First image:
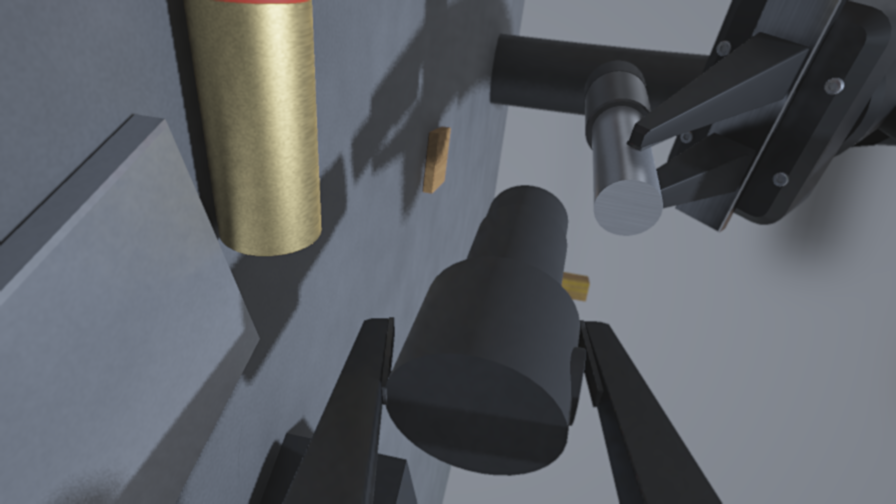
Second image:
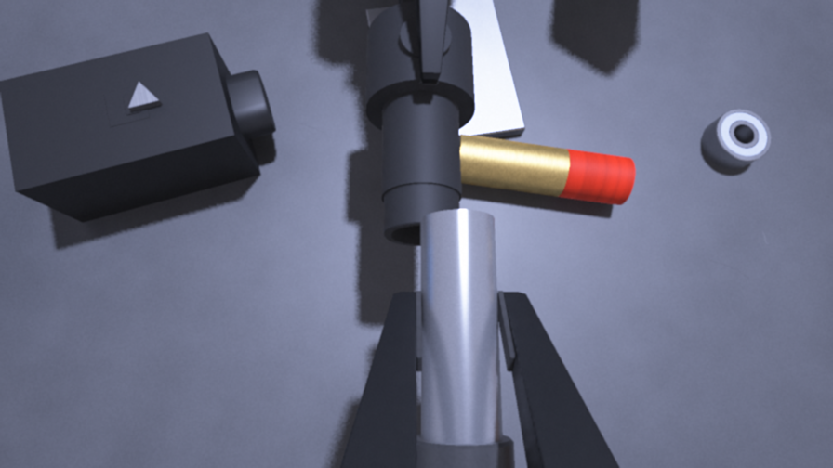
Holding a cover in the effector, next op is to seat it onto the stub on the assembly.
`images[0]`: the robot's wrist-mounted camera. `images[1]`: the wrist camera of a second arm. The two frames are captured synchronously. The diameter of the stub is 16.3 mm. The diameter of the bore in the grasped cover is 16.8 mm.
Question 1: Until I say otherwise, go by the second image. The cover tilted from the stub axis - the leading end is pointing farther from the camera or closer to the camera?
Closer
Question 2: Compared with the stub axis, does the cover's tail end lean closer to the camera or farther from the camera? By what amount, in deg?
Farther, 4°
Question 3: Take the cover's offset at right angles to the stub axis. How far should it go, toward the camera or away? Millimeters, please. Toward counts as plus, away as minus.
+23 mm
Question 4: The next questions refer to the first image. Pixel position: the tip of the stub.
(627,208)
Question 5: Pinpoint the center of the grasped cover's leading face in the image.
(527,219)
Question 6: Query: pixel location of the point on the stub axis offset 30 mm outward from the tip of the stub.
(636,286)
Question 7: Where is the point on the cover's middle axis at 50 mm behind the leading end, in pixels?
(487,363)
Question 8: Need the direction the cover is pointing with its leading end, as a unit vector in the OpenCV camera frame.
[0.26, -0.60, 0.76]
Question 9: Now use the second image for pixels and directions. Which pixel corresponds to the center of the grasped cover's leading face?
(422,235)
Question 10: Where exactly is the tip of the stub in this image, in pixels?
(457,220)
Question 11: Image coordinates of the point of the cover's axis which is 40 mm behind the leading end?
(420,105)
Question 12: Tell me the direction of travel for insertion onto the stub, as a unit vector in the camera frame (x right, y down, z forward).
[0.00, 0.97, -0.23]
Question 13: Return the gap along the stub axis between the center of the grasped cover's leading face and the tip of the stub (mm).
2 mm
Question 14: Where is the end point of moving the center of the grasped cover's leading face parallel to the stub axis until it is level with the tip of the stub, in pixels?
(422,244)
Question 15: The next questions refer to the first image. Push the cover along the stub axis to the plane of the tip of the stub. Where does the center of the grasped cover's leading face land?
(528,214)
